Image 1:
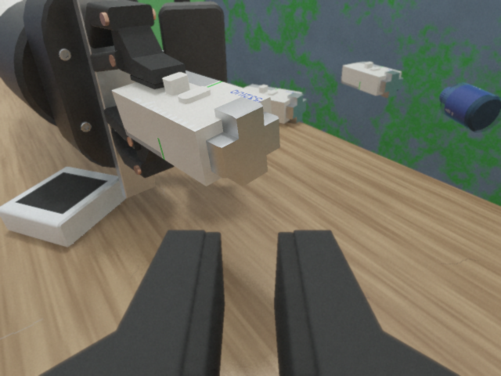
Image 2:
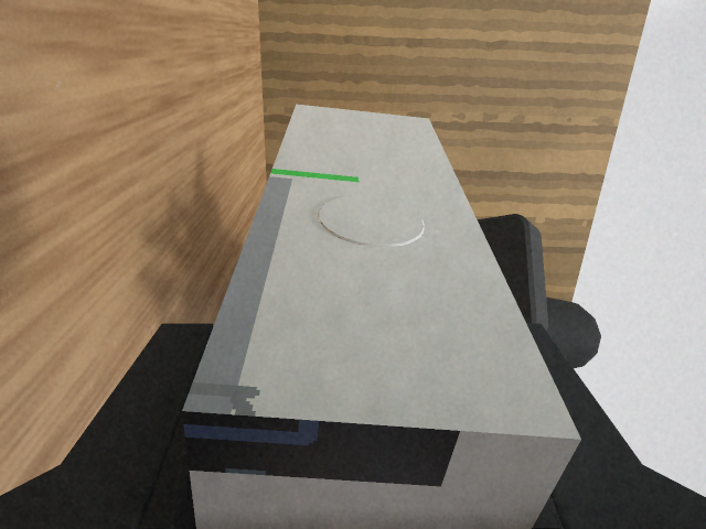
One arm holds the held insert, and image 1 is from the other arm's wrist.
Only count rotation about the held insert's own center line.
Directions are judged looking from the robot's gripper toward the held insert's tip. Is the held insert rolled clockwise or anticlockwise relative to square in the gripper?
Clockwise
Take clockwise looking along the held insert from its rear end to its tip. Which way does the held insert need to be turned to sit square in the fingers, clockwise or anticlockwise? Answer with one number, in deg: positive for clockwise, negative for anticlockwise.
-6
